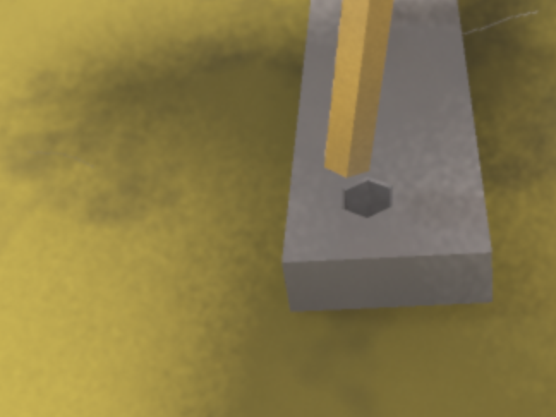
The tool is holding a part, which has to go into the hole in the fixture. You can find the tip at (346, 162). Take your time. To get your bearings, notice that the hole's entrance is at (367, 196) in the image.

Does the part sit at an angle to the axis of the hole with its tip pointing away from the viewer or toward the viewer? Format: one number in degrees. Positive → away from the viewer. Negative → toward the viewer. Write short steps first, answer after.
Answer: Tip at (346, 162)
20 mm back along its center line: (359, 62)
If it were straight, that would be at (336, 63)
The difference has a component of 0.2 px away from the viewer
At about 3.83 px/mm, that's 0.2 / 3.83 = 0.1 mm
Its rear end leans asin(0.1 / 20) = 0° that way
Answer: 0
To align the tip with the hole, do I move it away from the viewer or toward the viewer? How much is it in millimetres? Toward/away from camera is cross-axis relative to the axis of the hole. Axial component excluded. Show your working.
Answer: Tip at (346, 162), hole at (367, 196)
Gap along the axis ≈ 8.3 mm
Pushed straight in, it lands at (351, 200)
Its miss has a component of 1.7 px toward the viewer
Scale that way ≈ 4.2 px/mm
Offset = 1.7 / 4.2 = 0.4 mm
Answer: 0.4 mm away
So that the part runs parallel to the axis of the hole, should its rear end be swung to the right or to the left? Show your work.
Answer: Tip at (346, 162)
20 mm back along its center line: (359, 62)
If it were straight, that would be at (336, 63)
The difference has a component of 23.5 px to the right
At about 6.54 px/mm, that's 23.5 / 6.54 = 3.6 mm
Its rear end leans asin(3.6 / 20) = 10° that way, so its tip points to the left
Answer: left
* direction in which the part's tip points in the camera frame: [-0.11, 0.86, 0.50]
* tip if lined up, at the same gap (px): (363, 159)
